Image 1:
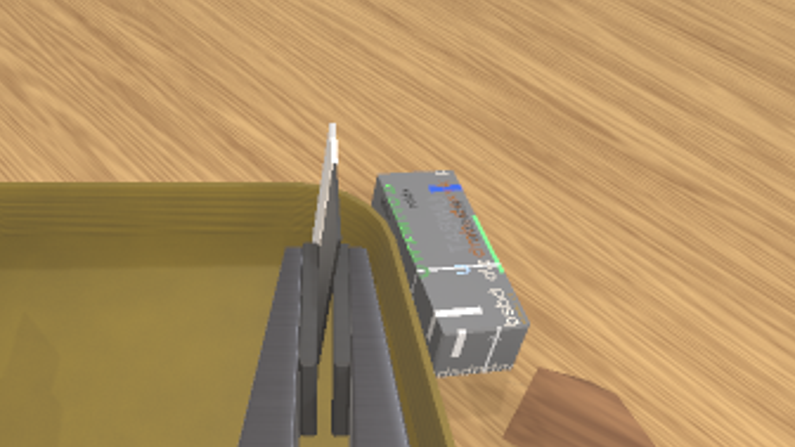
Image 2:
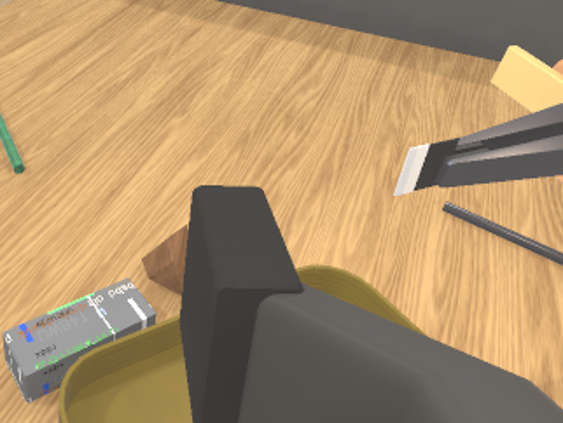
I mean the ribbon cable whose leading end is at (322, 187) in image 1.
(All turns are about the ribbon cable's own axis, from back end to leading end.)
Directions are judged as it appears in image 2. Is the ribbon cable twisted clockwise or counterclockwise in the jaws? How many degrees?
6 deg counterclockwise

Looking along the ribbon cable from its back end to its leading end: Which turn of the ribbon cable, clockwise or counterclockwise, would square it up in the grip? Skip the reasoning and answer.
Counterclockwise

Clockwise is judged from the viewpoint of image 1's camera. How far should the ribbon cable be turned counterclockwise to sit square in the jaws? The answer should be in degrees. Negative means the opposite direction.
+6
